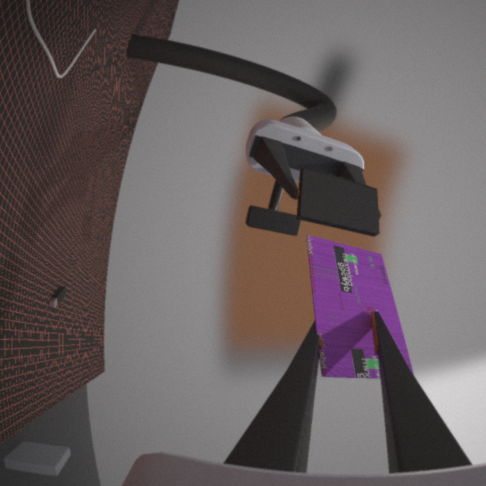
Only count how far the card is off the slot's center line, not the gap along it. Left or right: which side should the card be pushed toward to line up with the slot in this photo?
left
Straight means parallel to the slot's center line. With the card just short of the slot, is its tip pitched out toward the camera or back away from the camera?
Back away from the camera
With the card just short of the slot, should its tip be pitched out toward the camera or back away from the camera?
Out toward the camera
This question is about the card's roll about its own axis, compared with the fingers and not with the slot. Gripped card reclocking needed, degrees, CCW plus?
+29.6°
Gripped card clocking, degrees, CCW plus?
-29.6°
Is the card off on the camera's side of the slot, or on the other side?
the camera's side
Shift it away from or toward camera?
Away
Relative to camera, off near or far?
Near
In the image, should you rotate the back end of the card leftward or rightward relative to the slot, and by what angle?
Leftward, 8.2°
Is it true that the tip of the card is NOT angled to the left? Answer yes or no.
no
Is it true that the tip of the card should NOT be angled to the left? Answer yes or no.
yes
